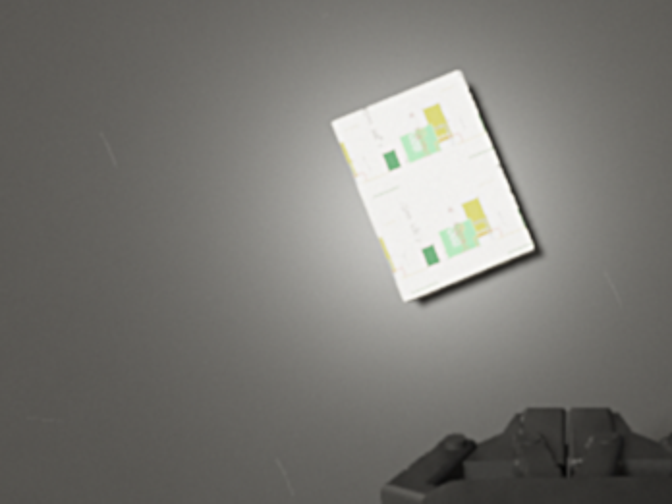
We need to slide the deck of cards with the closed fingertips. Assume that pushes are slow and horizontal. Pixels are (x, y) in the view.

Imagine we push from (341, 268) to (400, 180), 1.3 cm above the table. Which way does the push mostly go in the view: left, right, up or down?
up

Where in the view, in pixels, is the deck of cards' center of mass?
(436, 188)

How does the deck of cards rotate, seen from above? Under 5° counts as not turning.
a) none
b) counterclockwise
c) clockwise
c
